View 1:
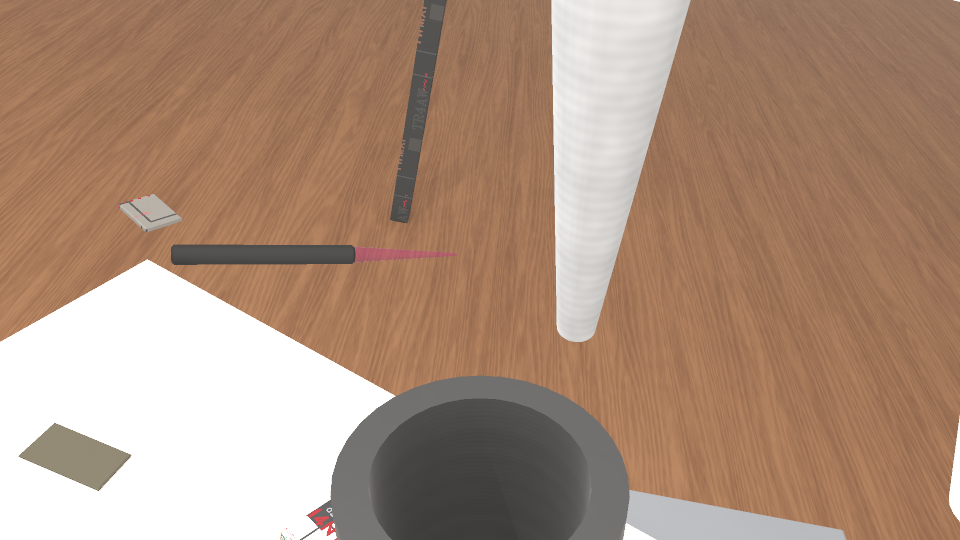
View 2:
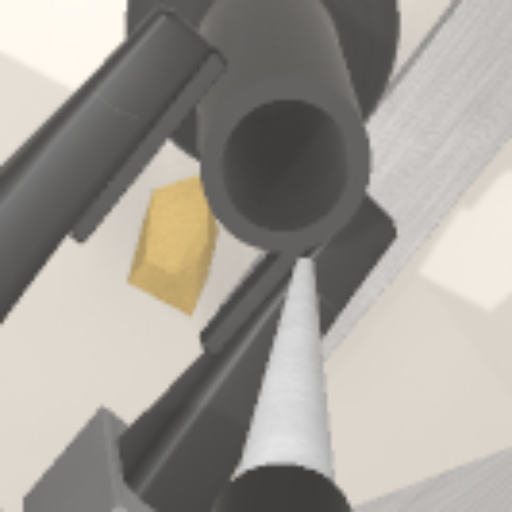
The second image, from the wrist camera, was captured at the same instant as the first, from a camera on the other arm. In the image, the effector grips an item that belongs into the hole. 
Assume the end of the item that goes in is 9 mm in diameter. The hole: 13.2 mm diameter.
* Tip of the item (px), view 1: (576, 327)
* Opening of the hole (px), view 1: (479, 476)
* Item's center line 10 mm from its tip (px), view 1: (599, 150)
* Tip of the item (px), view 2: (304, 266)
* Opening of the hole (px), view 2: (285, 166)
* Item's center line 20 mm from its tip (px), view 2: (295, 370)
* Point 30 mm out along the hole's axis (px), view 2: (304, 271)
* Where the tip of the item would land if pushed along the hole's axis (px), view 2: (296, 218)
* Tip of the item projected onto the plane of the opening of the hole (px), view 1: (559, 519)

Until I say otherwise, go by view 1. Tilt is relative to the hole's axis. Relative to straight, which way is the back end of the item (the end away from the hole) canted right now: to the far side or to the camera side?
Camera side

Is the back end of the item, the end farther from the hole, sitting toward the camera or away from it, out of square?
Toward the camera

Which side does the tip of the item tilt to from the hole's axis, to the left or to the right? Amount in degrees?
1.0° left

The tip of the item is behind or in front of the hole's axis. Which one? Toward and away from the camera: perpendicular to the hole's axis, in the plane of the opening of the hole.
In front

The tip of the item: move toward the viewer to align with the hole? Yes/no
No

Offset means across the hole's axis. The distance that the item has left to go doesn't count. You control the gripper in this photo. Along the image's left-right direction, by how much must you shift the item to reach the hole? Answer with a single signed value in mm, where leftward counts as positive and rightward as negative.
+4.7 mm

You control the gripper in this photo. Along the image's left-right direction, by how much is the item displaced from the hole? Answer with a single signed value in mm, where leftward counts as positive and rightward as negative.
-4.7 mm

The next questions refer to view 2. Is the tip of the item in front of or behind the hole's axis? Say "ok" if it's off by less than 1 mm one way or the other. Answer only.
Behind
